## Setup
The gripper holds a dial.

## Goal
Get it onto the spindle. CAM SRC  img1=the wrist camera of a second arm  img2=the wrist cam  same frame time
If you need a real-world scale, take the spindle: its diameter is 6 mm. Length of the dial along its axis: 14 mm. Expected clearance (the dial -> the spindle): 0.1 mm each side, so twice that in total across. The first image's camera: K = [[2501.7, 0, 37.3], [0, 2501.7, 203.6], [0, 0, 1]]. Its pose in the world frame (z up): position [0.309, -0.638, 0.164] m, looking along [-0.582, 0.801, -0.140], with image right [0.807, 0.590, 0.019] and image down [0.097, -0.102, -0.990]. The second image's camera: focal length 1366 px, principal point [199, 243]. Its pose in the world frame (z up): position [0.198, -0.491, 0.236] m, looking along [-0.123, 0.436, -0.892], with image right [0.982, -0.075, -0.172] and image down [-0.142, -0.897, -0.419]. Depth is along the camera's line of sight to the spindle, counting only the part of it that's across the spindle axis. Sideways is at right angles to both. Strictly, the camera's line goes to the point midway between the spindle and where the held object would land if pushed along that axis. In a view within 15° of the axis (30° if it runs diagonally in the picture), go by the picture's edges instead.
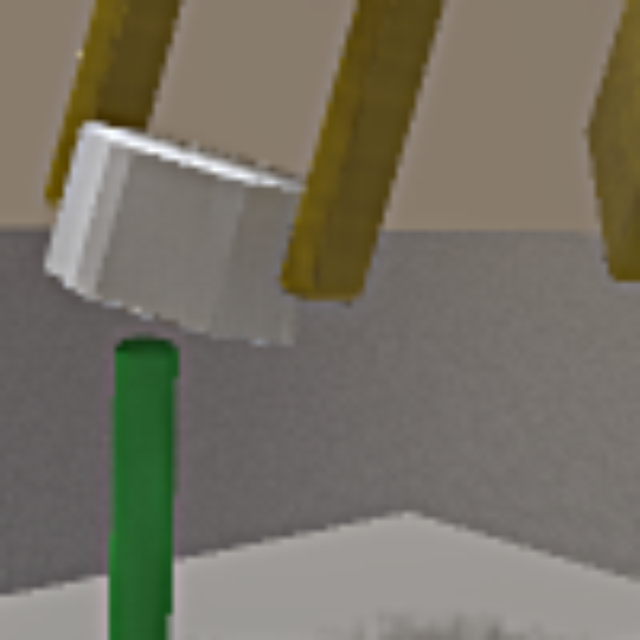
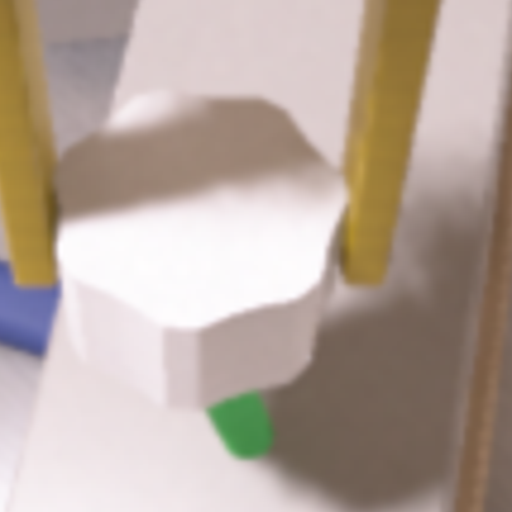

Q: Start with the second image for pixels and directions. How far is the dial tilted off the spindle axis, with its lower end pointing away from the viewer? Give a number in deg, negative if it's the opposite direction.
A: -5
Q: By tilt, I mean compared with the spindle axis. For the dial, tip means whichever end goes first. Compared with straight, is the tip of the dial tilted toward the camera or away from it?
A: The tip is tilted 5° toward the camera.
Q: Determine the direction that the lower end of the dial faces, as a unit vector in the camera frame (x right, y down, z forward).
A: [0.00, 0.57, 0.82]
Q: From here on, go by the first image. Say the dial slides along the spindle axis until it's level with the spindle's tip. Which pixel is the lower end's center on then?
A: [170, 336]
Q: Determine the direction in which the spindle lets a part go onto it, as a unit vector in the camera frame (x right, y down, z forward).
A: [-0.02, 0.99, 0.14]
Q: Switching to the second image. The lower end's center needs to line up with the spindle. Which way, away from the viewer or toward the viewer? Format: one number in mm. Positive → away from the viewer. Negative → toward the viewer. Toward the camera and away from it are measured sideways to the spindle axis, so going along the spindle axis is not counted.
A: -3
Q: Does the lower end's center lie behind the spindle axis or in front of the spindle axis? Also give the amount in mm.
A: 3 mm behind
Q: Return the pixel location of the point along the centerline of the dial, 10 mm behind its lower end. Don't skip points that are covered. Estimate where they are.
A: [197, 229]
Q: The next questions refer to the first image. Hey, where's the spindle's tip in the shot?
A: [146, 341]
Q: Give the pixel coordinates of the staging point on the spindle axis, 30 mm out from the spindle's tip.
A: [154, 23]
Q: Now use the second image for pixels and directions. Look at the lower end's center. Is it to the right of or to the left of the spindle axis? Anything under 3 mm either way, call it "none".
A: none
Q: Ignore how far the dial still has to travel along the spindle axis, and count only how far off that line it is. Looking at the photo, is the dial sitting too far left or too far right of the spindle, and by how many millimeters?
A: Too far right, 2 mm
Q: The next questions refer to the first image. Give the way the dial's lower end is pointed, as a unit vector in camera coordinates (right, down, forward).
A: [-0.26, 0.96, 0.12]
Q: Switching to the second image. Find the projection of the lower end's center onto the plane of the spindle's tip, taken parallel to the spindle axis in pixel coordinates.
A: [203, 304]
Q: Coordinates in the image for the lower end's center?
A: [197, 292]
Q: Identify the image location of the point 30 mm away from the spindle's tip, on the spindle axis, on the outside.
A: [130, 194]
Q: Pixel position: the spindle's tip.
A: [200, 337]
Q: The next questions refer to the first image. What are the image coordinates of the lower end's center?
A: [171, 305]
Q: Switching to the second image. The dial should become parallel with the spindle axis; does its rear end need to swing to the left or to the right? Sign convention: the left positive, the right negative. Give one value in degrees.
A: 13
